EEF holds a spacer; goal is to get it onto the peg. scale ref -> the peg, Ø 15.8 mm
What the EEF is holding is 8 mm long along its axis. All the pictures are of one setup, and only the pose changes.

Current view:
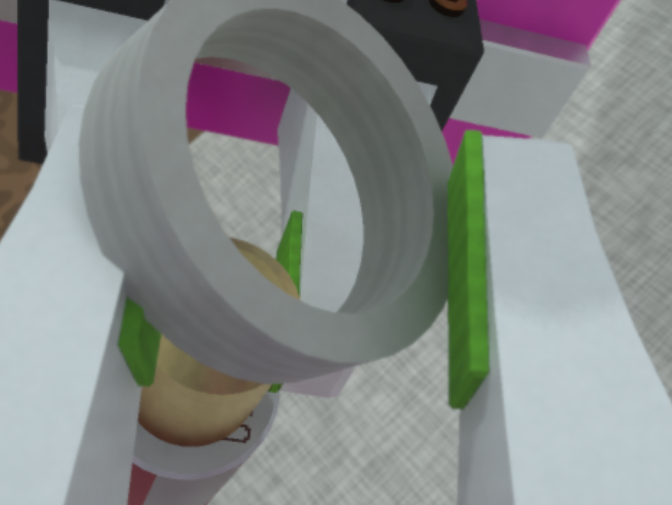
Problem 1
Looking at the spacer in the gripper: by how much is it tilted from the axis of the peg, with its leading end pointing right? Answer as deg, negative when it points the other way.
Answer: -26
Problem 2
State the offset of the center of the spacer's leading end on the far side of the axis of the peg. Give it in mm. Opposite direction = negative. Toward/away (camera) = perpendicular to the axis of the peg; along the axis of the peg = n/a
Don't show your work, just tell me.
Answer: 4.6
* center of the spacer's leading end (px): (255, 192)
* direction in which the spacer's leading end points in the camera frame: [-0.66, 0.32, 0.68]

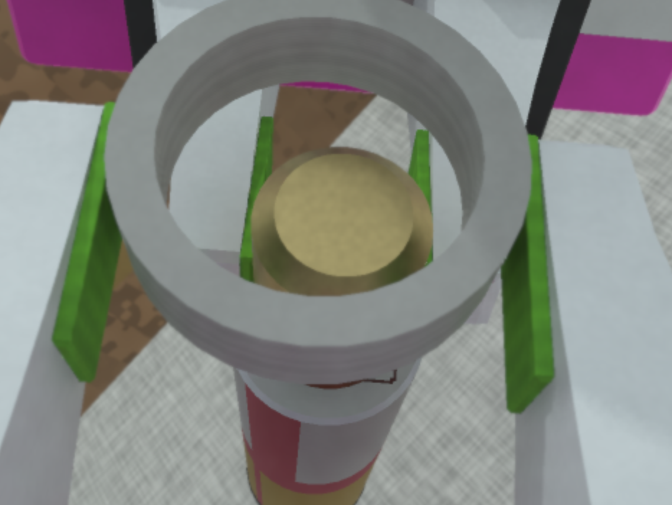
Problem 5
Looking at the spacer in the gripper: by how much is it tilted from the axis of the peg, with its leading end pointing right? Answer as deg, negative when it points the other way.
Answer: 0
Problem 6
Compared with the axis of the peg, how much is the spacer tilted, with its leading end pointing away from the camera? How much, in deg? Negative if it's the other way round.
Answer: 0
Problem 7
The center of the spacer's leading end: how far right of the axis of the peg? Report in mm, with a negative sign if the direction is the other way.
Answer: -2.5
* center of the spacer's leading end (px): (315, 200)
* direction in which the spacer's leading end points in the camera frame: [-0.06, 0.48, 0.88]

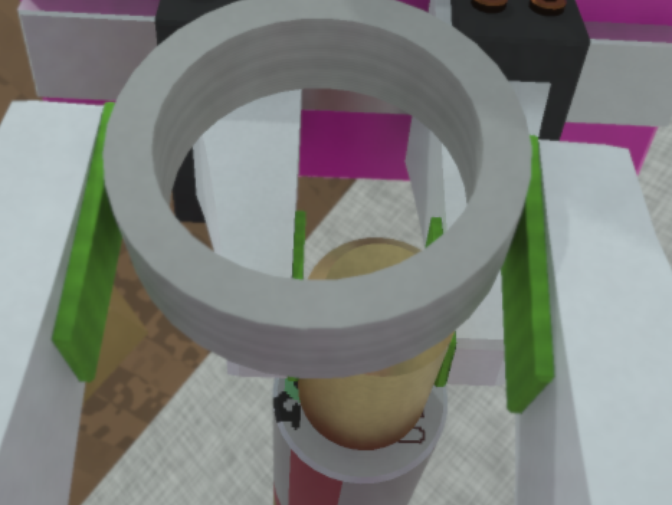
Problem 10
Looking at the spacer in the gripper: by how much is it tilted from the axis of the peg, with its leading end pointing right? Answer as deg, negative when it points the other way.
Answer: 3
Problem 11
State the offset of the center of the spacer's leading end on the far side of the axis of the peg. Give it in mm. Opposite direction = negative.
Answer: -1.7
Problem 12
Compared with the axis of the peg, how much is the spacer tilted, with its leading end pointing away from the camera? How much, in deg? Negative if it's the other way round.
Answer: 0
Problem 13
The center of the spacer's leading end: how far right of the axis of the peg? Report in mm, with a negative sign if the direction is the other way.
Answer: -6.9
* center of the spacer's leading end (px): (318, 200)
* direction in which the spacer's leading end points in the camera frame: [0.00, 0.55, 0.83]

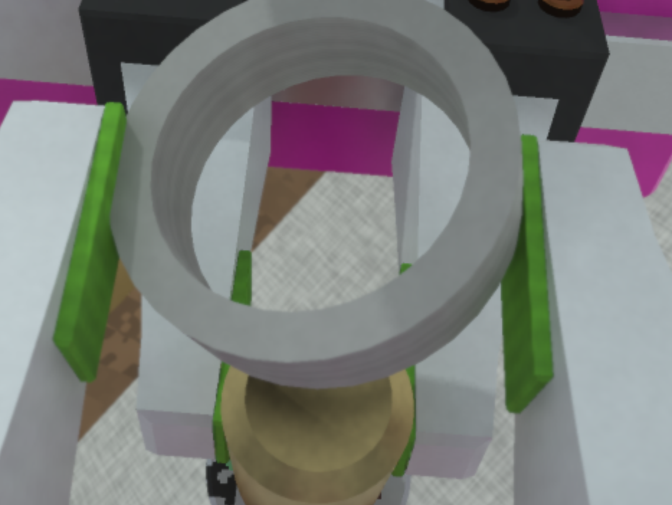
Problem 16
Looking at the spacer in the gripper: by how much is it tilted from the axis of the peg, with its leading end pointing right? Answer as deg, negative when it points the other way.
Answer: 15
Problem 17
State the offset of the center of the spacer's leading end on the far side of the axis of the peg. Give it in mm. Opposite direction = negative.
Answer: 14.9
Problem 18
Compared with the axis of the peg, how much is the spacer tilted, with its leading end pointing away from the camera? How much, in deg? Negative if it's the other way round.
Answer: 6
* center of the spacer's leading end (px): (329, 200)
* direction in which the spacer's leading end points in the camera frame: [0.22, 0.40, 0.89]

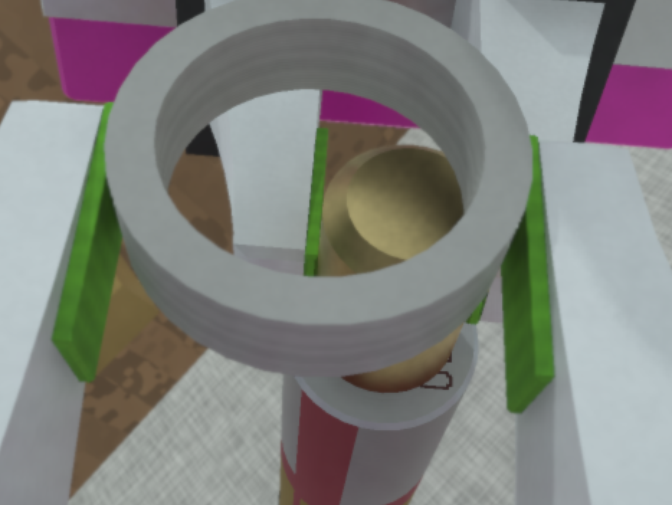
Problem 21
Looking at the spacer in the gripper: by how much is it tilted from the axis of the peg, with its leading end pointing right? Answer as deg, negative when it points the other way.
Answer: 0
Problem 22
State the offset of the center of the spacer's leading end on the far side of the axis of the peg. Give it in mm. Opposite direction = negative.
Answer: -3.6
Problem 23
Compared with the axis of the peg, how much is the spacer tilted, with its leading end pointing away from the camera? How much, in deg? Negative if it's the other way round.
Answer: -1
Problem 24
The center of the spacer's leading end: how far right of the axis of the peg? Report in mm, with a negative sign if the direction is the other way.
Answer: -8.2
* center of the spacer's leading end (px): (316, 199)
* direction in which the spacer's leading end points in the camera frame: [-0.05, 0.57, 0.82]

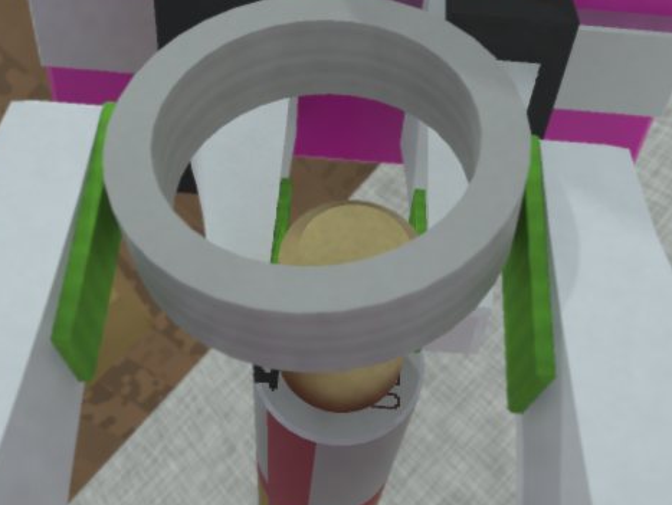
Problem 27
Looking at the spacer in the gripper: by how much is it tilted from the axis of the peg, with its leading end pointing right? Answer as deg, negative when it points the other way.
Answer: 6
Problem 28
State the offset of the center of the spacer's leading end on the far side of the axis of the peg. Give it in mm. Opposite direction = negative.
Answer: -5.8
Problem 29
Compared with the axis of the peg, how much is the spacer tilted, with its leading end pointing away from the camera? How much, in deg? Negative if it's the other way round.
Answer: -3
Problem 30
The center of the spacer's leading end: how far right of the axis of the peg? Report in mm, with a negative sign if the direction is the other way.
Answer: -3.7
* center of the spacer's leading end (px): (321, 199)
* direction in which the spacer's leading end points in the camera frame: [0.04, 0.61, 0.79]

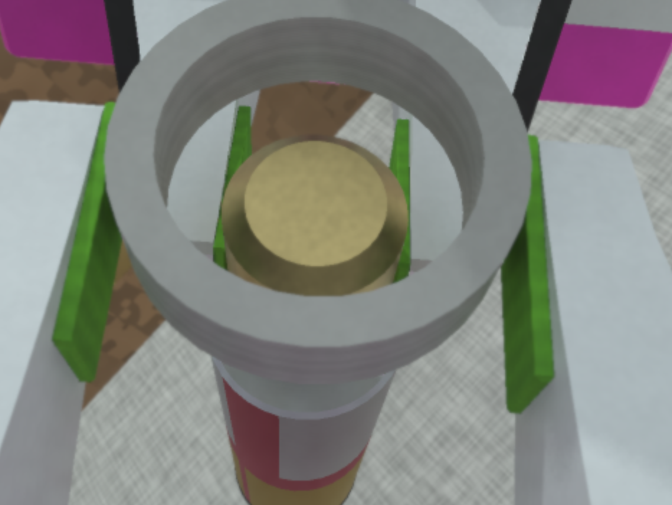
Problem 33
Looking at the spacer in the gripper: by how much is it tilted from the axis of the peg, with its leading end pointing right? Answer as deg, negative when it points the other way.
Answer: 0
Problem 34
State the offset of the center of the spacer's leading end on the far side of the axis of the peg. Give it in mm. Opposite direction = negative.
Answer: 0.0
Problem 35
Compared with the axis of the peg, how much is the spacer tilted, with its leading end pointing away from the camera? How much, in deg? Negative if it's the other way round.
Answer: 0
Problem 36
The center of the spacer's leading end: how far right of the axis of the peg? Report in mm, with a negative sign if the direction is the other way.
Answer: 0.0
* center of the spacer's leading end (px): (316, 200)
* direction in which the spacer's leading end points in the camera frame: [-0.05, 0.48, 0.88]

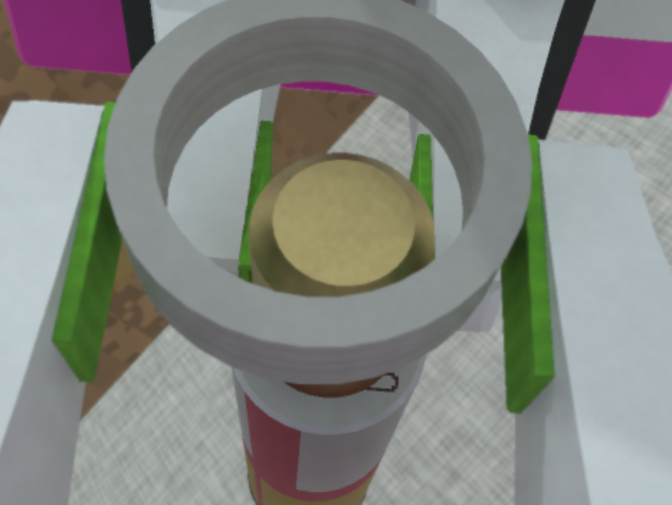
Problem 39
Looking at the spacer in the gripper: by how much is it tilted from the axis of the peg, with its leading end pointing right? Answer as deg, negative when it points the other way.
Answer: 0
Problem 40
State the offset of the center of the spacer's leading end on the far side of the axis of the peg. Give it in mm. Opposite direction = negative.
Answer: 1.1
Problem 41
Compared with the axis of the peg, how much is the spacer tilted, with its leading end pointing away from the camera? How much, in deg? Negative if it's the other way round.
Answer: 0
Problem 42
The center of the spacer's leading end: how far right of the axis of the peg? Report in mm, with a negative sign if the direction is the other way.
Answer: -2.5
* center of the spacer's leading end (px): (316, 200)
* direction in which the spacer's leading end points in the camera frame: [-0.05, 0.48, 0.88]
